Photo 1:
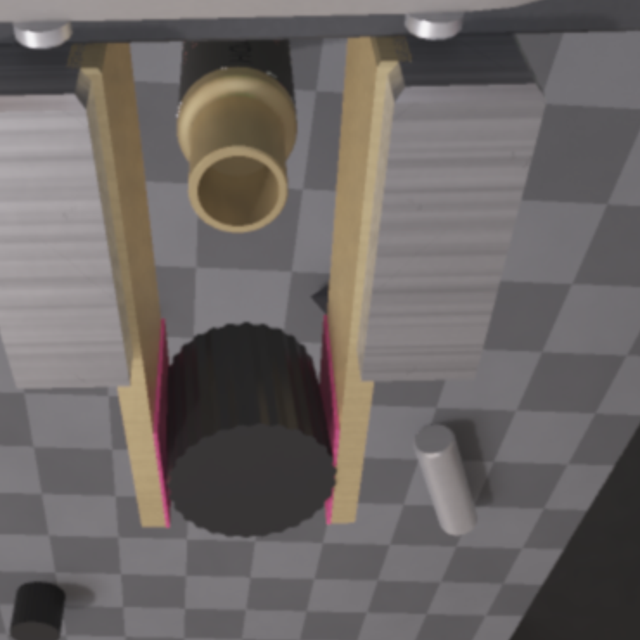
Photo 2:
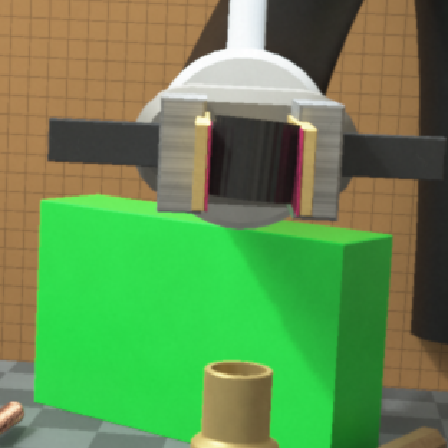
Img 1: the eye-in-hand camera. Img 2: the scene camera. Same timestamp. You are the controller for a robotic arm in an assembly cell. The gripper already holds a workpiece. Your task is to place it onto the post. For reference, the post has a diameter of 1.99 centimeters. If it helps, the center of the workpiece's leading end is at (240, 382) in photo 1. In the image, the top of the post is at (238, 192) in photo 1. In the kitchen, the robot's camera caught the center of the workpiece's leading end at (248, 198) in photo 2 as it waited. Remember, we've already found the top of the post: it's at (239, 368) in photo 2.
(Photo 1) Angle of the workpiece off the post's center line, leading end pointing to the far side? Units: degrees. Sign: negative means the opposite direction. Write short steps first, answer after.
If it were straight, the workpiece would be seen about 46° from end-on
It's seen about 42° from end-on
Its tail end leans 46 - 42 = 4° to the near side, so its leading end points to the far side
Answer: 4

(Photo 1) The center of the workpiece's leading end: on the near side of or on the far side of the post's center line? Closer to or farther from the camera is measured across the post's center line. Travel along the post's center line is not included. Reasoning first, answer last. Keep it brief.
Photo 1: leading end at (240, 382), post at (238, 192)
Photo 2: leading end at (248, 198), post at (239, 368)
Let g be the gap along the axis, d the offset away from photo 1's camera, and s the offset to the right in photo 1
s ≈ -0.1 mm
In photo 1 it looks 30.0 mm out along the axis: 0.56 g + 0.83 d = 30.0
In photo 2 it looks 48.0 mm out along the axis: 0.97 g - 0.23 d + 0.01 s = 48.0
Solving: g = 50.0 mm, d = 2.4 mm
Answer: Far side
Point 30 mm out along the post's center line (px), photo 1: (239, 290)
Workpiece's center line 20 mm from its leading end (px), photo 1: (251, 472)
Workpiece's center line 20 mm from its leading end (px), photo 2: (257, 128)
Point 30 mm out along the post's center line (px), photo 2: (244, 267)
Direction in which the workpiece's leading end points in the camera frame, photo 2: [-0.12, 0.99, 0.08]
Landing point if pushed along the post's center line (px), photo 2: (238, 371)
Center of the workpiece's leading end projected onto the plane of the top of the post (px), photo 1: (238, 203)

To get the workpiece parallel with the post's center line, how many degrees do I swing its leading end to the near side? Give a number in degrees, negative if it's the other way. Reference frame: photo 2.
-4

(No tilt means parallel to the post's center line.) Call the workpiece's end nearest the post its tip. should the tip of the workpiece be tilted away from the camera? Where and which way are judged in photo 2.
yes

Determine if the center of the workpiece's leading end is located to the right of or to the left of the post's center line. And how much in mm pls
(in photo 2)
0.0 mm

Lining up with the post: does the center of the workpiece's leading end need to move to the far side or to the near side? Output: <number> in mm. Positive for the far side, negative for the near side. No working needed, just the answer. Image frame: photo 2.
2.6
